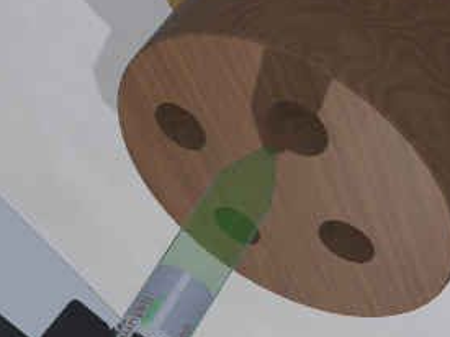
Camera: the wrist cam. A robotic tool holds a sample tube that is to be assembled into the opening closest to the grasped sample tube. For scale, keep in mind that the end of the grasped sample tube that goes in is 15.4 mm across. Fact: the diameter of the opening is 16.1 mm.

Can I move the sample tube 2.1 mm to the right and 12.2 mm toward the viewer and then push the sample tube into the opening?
Not yet. Tilt the sample tube's back end 4 degrees to the left, pivoting on its tip. Then make that move, and push it straight in.
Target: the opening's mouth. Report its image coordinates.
x=296, y=129
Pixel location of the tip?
x=269, y=150
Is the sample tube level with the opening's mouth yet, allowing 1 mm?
Yes
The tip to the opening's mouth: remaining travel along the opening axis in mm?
0.3 mm
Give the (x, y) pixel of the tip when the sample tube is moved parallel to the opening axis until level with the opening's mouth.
x=270, y=149
